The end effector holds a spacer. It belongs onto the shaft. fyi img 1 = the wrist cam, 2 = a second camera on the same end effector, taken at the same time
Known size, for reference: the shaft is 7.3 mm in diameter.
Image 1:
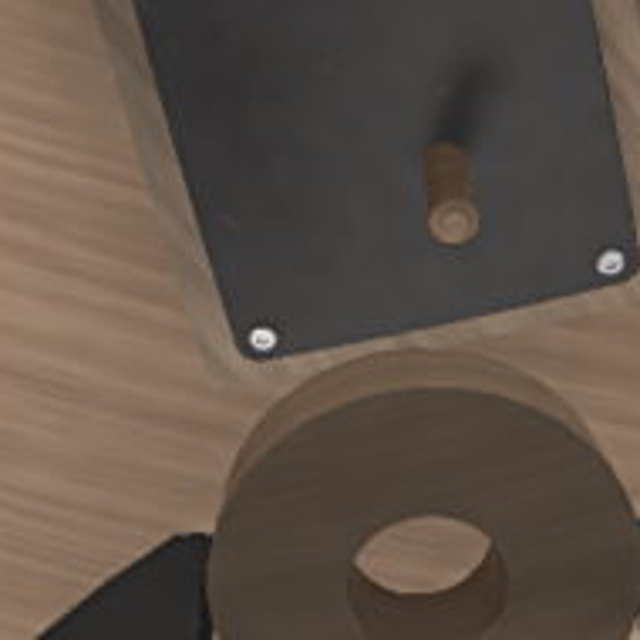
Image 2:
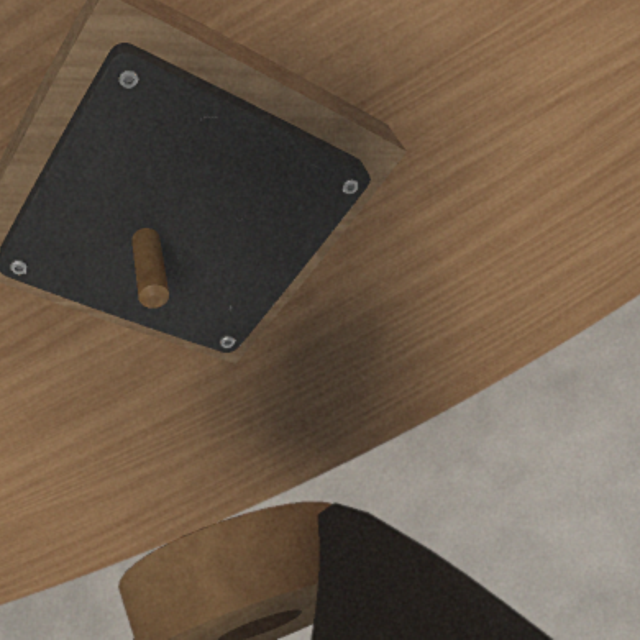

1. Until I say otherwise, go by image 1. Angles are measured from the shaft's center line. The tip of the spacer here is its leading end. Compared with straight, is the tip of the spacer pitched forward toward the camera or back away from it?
The tip is pitched back away from the camera.

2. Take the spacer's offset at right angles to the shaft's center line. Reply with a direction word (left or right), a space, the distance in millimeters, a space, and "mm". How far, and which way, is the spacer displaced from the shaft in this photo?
left 8.3 mm

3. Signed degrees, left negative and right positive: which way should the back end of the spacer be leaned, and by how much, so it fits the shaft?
-3°

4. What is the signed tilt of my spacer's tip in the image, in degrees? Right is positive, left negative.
-3°
